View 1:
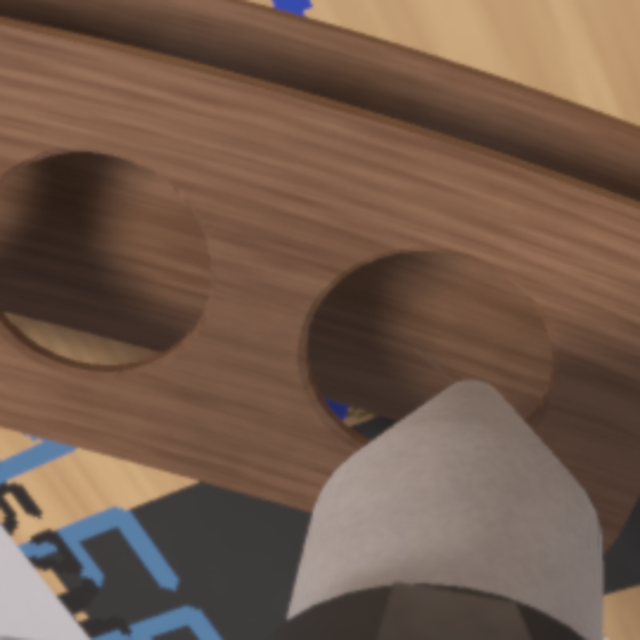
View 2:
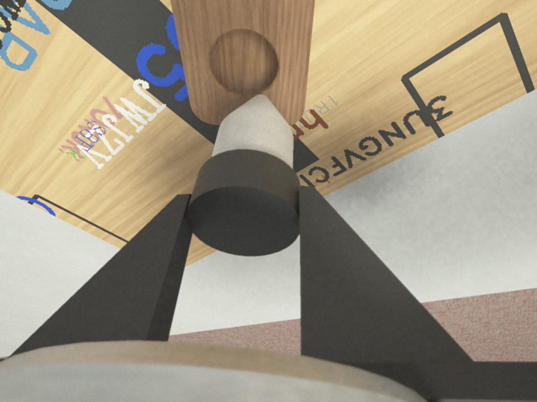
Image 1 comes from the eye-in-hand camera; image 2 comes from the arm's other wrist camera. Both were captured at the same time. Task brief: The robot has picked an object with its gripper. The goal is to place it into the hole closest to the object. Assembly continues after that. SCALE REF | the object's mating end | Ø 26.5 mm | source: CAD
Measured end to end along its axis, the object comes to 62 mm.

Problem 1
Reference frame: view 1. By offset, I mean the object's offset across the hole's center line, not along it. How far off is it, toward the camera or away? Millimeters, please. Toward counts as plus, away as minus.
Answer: +7.9 mm
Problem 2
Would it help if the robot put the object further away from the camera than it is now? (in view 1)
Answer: Yes
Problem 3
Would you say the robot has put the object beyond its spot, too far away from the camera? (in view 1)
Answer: No
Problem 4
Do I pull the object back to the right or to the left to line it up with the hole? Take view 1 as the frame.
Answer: left
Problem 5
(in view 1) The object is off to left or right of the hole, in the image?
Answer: Right
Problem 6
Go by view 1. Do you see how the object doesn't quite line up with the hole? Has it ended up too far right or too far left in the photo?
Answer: It's ended up too far right.
